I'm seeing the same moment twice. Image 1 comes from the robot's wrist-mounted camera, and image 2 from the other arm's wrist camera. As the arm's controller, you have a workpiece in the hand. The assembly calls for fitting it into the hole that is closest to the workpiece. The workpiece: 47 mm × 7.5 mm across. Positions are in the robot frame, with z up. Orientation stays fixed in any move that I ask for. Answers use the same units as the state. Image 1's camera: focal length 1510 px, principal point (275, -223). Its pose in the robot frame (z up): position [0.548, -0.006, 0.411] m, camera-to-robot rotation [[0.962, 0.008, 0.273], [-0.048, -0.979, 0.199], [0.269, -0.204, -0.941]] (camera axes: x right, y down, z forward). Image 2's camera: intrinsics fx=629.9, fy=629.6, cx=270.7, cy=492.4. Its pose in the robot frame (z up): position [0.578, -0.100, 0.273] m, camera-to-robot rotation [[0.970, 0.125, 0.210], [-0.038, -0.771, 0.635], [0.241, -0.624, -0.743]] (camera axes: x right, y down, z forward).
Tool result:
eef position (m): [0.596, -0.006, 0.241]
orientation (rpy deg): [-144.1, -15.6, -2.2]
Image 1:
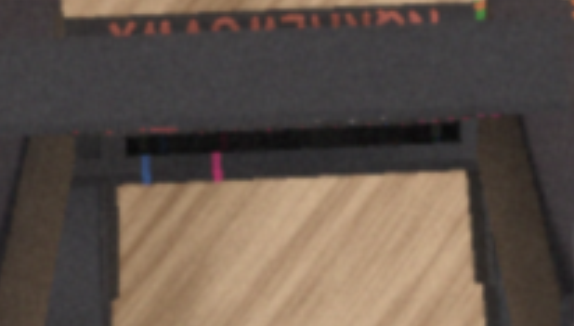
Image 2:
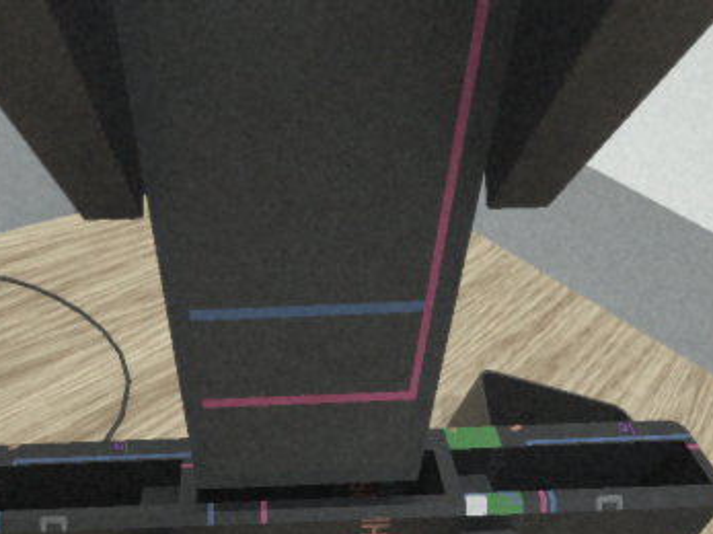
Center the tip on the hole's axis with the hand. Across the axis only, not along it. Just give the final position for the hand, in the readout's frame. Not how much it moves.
[0.599, -0.006, 0.242]

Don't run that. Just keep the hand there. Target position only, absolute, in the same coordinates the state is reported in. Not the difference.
[0.596, -0.006, 0.241]
